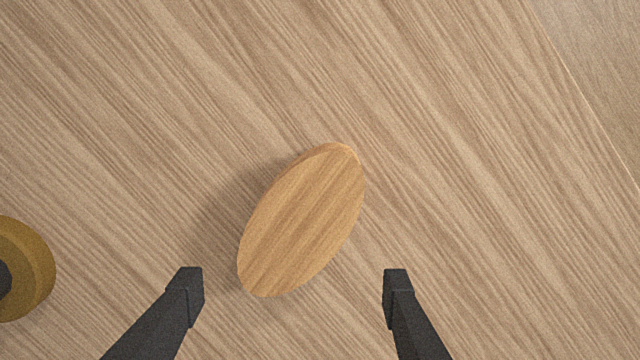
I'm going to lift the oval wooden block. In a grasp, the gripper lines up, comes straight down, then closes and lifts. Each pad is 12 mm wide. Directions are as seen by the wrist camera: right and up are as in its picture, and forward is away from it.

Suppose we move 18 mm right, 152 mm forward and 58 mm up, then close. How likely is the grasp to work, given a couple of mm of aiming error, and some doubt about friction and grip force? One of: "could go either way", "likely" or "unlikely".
unlikely

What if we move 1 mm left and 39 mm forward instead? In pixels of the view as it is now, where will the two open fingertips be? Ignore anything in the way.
(226, 262) and (366, 263)

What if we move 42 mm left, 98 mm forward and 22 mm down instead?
(182, 278) and (287, 279)

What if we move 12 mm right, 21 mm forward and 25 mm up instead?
(248, 211) and (403, 212)

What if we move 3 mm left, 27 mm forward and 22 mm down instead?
(214, 320) and (364, 322)
